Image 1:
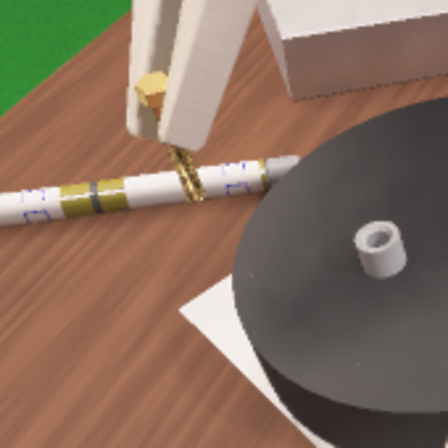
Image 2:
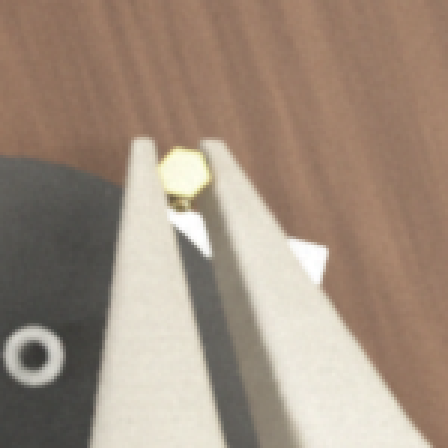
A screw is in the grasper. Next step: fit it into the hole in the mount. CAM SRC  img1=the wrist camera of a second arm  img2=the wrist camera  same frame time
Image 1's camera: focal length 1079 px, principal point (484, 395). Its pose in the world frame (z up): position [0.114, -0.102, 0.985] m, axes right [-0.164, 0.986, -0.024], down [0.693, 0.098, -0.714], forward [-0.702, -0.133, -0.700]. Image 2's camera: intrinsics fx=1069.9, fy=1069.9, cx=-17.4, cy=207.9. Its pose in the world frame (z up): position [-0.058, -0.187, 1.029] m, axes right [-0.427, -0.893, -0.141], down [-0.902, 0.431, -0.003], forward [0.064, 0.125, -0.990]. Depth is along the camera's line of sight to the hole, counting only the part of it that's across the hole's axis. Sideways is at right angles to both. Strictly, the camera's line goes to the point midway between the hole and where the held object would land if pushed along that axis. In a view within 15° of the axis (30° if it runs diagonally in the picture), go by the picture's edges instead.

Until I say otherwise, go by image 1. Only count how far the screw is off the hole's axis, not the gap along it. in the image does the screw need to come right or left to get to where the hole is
right
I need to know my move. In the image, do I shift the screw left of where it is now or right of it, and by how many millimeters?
Right of it, 32.3 mm
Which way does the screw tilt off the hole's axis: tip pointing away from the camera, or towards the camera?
away
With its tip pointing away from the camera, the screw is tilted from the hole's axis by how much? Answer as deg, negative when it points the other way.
2.2
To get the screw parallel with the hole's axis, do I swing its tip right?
yes
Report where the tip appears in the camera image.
(196, 196)
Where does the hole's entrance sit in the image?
(376, 236)
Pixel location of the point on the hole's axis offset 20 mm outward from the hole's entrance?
(354, 165)
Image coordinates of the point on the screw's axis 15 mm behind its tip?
(174, 137)
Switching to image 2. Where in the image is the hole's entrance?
(33, 355)
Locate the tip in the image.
(180, 203)
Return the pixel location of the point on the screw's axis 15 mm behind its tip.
(182, 188)
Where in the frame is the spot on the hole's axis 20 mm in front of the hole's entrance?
(27, 350)
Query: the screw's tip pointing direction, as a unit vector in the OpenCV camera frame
[0.17, 0.14, 0.98]
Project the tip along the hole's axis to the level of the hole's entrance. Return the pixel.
(169, 225)
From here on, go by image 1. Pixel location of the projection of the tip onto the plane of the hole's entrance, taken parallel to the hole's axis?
(232, 271)
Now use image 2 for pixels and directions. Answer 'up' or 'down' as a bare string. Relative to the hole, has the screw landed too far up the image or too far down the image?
up
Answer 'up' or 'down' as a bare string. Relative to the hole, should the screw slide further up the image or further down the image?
down
